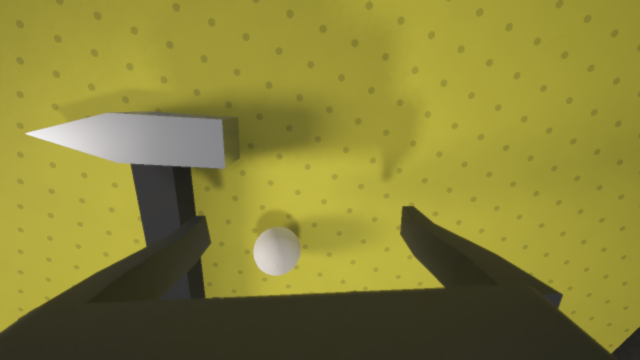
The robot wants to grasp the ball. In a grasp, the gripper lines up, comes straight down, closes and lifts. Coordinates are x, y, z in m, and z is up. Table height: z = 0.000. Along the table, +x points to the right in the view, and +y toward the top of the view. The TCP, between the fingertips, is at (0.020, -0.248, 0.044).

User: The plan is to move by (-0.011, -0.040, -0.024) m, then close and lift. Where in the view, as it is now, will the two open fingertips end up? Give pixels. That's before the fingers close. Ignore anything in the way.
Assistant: (215, 262) and (367, 255)

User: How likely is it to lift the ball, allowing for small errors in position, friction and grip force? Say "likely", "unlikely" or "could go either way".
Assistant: likely

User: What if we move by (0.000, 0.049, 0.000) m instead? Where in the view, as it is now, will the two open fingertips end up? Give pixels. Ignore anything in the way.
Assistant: (194, 143) and (411, 133)

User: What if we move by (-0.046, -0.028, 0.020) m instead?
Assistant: (110, 298) and (320, 289)

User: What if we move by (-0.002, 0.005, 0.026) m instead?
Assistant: (176, 249) and (417, 238)

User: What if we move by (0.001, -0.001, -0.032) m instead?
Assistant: (230, 206) and (386, 199)

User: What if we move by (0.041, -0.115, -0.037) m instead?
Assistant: (293, 324) and (419, 319)

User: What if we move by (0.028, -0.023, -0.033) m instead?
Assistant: (270, 233) and (419, 226)

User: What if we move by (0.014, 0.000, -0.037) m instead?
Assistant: (250, 203) and (402, 196)

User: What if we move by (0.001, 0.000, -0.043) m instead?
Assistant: (235, 199) and (382, 193)
